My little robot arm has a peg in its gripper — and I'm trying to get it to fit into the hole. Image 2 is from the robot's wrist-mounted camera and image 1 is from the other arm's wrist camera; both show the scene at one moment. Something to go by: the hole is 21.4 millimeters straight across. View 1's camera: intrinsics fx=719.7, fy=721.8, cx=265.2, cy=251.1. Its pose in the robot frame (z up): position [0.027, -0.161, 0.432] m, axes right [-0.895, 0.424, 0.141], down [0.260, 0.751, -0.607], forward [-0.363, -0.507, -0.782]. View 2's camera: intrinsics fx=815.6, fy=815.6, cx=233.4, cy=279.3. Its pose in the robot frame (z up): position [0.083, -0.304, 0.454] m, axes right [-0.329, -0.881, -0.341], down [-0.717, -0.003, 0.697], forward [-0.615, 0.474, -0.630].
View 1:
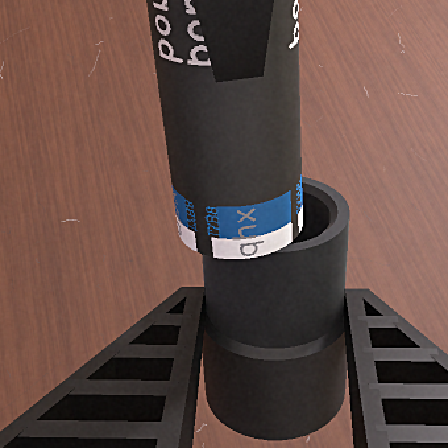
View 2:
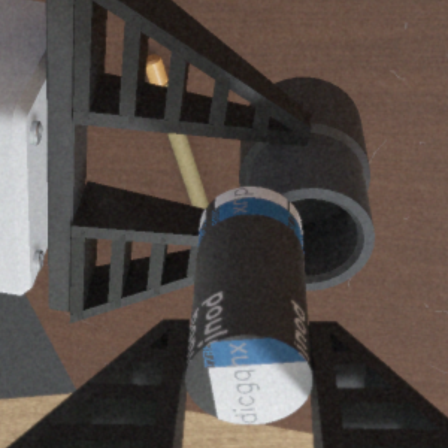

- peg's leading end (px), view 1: (240, 223)
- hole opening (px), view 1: (274, 209)
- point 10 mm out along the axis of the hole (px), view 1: (274, 162)
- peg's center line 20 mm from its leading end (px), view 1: (231, 112)
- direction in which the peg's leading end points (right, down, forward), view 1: [0.05, 0.82, 0.57]
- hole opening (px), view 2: (309, 242)
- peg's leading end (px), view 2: (250, 229)
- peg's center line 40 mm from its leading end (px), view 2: (248, 367)
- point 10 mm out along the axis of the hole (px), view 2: (311, 272)
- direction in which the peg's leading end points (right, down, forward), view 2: [0.02, -0.63, 0.78]
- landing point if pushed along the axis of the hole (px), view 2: (250, 213)
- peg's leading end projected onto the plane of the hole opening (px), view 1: (241, 250)
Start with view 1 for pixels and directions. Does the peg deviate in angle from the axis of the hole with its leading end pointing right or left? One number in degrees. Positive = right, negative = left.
+2
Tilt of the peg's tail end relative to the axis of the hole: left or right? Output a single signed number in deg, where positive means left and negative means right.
+2
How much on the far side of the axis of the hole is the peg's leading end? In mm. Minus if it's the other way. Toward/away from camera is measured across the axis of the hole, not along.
-14
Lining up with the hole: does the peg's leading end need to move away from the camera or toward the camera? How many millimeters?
away, 14 mm
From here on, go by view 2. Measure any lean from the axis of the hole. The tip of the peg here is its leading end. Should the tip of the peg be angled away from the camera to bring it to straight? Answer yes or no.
no
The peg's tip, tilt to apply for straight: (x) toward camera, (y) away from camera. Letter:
x
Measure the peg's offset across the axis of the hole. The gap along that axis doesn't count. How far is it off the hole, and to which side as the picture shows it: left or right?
12 mm to the left
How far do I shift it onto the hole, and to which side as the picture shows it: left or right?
12 mm to the right
